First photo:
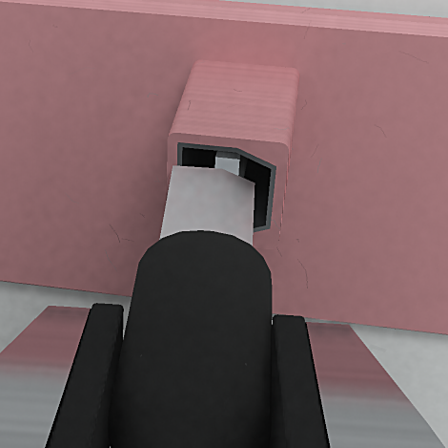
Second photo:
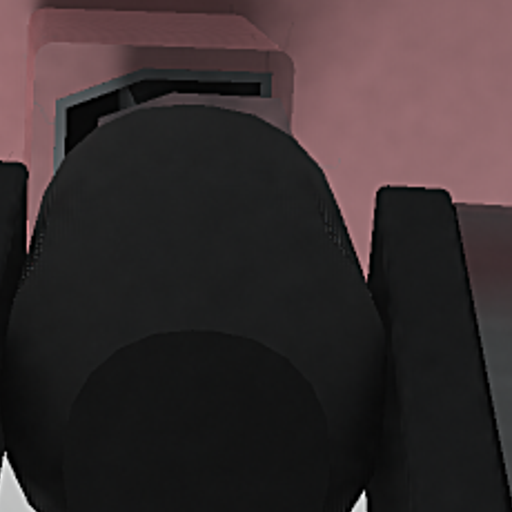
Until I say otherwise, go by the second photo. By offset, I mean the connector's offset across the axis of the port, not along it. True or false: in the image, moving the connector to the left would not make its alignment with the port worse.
True
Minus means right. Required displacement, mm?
0.9 mm
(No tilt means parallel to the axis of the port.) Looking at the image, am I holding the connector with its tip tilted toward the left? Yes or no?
No
